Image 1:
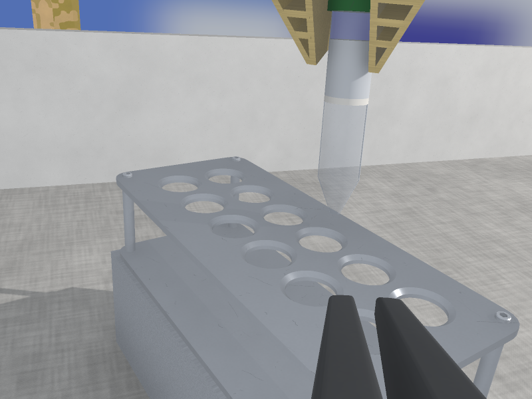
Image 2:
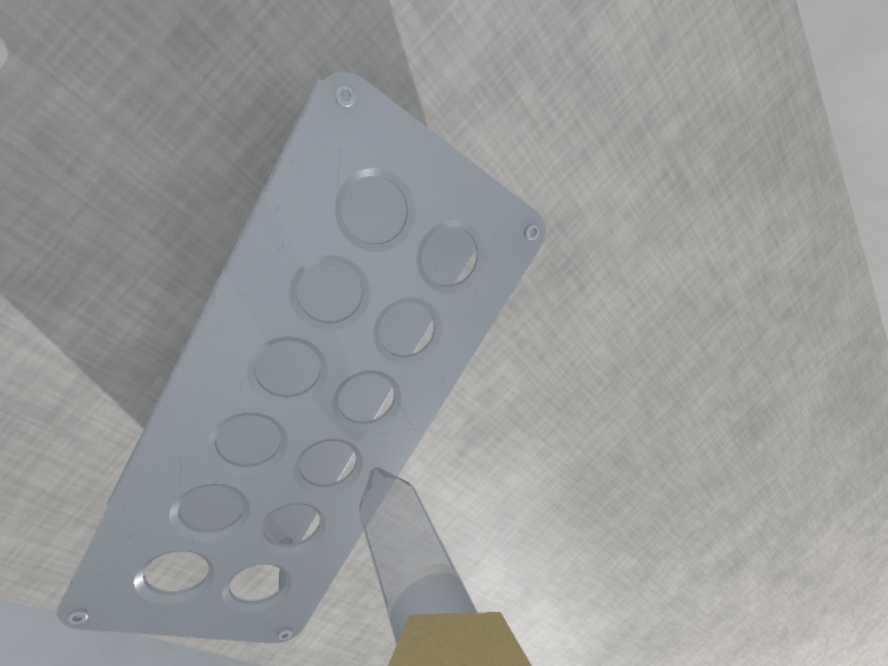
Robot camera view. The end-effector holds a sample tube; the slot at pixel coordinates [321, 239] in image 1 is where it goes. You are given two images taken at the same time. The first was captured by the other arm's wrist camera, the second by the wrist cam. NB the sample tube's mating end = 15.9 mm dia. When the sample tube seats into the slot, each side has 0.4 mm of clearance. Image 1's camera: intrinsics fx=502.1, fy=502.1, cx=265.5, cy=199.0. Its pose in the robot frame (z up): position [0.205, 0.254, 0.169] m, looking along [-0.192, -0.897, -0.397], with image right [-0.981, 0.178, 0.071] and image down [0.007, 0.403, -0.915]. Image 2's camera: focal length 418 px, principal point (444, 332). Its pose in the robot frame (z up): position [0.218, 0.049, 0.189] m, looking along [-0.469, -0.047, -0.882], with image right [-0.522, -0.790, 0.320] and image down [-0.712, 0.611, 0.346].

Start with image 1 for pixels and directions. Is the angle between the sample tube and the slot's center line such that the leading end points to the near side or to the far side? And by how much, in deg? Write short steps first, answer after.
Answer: Leading end at (334, 212)
50 mm back along its center line: (347, 82)
If it were straight, that would be at (352, 84)
The difference has a component of 1.6 px to the far side
At about 0.48 px/mm, that's 1.6 / 0.48 = 3.3 mm
Its rear end leans asin(3.3 / 50) = 4° that way, so its leading end points to the near side
Answer: near side, 4°
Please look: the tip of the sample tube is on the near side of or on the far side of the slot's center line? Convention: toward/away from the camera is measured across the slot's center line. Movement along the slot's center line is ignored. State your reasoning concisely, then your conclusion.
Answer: Image 1: leading end at (334, 212), slot at (321, 239)
Image 2: leading end at (376, 473), slot at (329, 467)
Let g be the gap along the axis, d the offset away from image 1's camera, and s the offset to the right in image 1
s ≈ 3.9 mm
In image 1 it looks 11.0 mm out along the axis: 0.89 g + 0.46 d - 0.01 s = 11.0
In image 2 it looks 13.1 mm across the axis (right is positive): 0.97 d + 0.23 s = 13.1
Solving: g = 5.9 mm, d = 12.6 mm
Answer: far side
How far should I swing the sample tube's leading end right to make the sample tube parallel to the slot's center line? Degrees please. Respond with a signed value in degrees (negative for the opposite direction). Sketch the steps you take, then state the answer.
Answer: Leading end at (334, 212)
50 mm back along its center line: (347, 82)
If it were straight, that would be at (352, 84)
The difference has a component of 4.8 px left
At about 2.83 px/mm, that's 4.8 / 2.83 = 1.7 mm
Its rear end leans asin(1.7 / 50) = 2° that way, so its leading end points right
Answer: -2
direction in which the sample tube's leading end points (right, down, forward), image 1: [-0.05, 0.94, 0.33]
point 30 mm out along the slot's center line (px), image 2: (338, 547)
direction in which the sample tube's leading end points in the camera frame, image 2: [-0.37, -0.29, 0.88]
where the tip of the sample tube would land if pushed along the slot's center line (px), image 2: (372, 460)
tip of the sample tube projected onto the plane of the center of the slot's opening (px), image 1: (332, 226)
